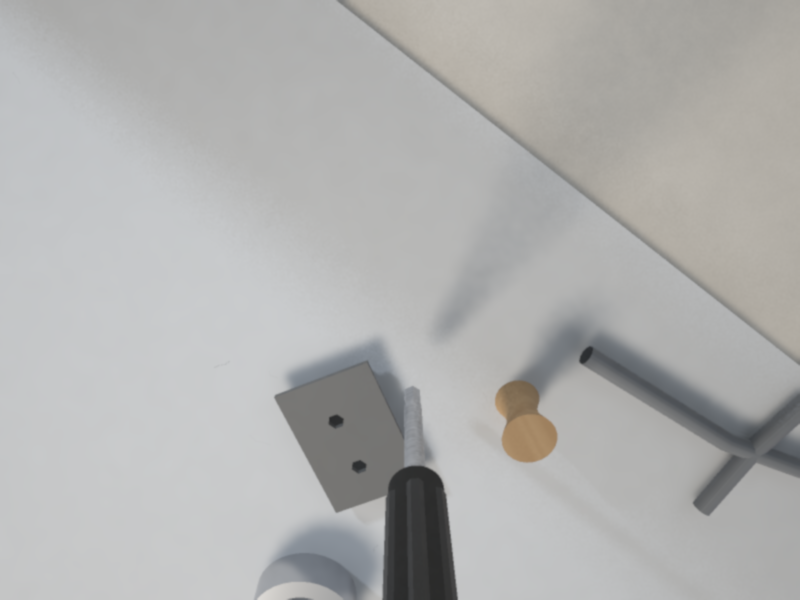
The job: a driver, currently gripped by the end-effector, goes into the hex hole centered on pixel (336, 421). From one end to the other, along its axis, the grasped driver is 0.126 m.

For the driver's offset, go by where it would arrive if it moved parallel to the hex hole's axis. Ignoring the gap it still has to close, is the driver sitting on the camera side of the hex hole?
Yes
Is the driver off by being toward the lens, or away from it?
Toward the lens, 17.1 mm.
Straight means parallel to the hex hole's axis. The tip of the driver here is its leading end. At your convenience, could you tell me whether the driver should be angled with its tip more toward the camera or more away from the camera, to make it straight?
Toward
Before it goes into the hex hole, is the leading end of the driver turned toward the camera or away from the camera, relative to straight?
away
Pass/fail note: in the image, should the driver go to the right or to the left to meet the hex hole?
To the left
